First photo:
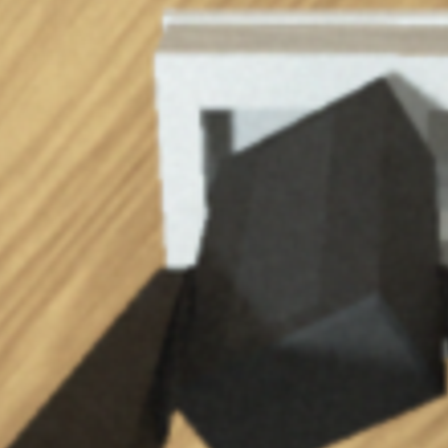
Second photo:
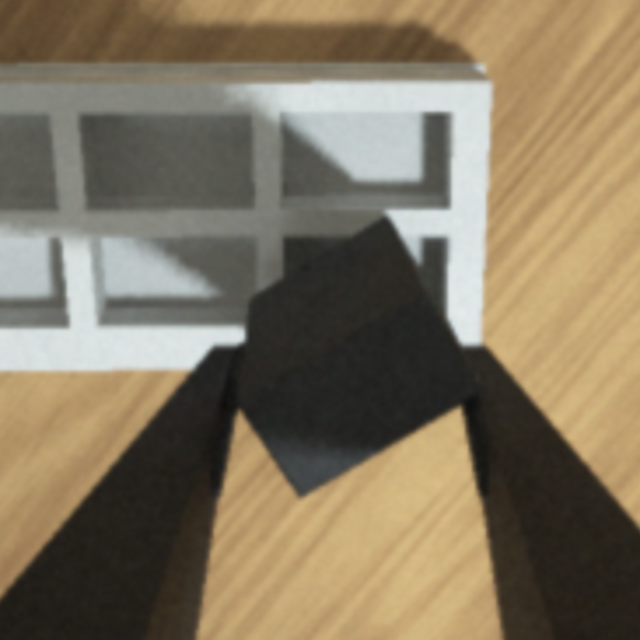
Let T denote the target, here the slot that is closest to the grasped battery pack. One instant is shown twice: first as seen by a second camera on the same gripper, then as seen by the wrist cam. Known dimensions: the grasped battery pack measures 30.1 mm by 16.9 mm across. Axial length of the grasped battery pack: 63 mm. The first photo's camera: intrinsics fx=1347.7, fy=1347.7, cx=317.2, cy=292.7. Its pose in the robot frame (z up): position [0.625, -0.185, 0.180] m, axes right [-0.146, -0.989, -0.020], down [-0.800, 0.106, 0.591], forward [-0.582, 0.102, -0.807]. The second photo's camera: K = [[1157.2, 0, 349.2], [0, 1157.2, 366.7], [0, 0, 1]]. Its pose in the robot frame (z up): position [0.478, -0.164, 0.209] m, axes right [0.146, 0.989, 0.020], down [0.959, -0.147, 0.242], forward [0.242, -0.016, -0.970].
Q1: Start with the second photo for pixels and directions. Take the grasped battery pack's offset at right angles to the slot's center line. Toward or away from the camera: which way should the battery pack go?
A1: Toward the camera
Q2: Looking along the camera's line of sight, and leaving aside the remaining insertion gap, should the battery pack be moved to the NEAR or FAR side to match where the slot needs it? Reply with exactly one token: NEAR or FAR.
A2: NEAR
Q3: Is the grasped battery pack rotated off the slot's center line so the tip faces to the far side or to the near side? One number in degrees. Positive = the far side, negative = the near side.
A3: +5
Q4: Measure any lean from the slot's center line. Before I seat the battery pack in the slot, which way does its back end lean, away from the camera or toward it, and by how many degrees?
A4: Toward the camera, by 5 degrees.
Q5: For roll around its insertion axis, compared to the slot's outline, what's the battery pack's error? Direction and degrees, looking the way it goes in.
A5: Counterclockwise 31°
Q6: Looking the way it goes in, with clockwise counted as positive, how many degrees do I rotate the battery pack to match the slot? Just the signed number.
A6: +31
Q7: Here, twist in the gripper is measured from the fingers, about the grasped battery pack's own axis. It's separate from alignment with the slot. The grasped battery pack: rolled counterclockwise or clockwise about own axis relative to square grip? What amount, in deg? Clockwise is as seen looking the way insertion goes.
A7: counterclockwise, 31 degrees
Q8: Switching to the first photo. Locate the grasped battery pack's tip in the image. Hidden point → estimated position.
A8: (327, 158)
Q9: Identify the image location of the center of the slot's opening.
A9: (298, 160)
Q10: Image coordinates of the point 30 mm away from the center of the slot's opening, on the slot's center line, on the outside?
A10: (291, 243)
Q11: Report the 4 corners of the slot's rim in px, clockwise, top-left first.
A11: (199, 107), (396, 109), (393, 211), (204, 210)
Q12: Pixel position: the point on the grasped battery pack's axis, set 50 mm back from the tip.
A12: (310, 338)
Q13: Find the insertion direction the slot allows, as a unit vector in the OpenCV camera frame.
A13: [0.02, -0.48, 0.88]
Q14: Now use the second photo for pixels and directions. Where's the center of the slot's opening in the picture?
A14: (366, 281)
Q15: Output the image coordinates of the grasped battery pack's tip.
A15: (341, 292)
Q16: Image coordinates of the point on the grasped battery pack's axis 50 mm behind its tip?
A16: (356, 371)
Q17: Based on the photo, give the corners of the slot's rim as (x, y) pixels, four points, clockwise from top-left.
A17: (282, 236), (449, 235), (446, 325), (285, 326)
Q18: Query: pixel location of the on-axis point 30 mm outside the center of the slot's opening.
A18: (372, 336)
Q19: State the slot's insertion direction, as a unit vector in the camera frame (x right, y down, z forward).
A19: [-0.02, -0.37, 0.93]
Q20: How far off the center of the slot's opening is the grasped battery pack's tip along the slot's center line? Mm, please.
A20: 2.2 mm
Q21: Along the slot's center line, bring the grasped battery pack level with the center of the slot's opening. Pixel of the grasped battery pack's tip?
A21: (341, 289)
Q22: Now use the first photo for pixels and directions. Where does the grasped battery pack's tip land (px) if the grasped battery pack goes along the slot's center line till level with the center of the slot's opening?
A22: (327, 152)
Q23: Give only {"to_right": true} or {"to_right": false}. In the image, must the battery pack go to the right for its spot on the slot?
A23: {"to_right": false}
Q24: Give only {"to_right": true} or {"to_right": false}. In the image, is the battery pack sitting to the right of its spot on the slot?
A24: {"to_right": true}
